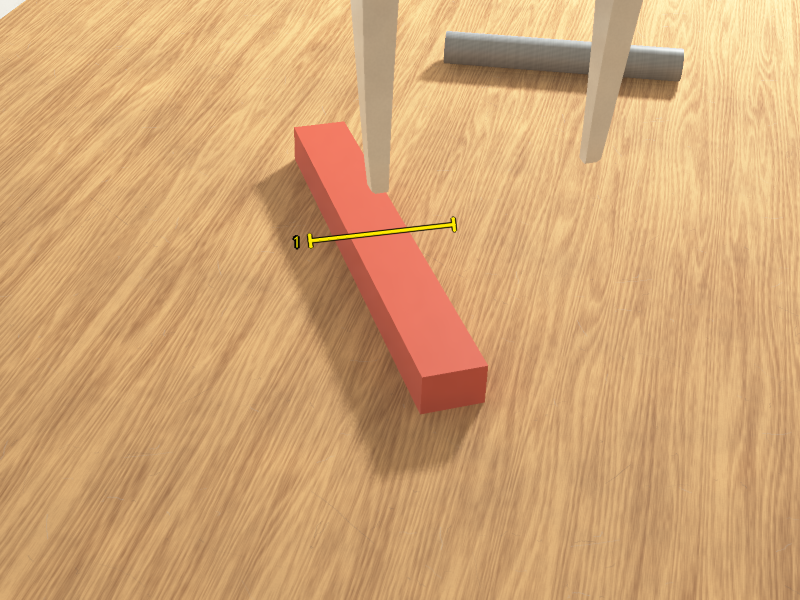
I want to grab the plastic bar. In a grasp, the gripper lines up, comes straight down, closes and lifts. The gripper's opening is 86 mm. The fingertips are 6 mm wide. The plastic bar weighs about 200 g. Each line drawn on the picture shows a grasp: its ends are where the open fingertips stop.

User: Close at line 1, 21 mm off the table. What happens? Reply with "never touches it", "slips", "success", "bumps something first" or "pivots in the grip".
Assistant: success
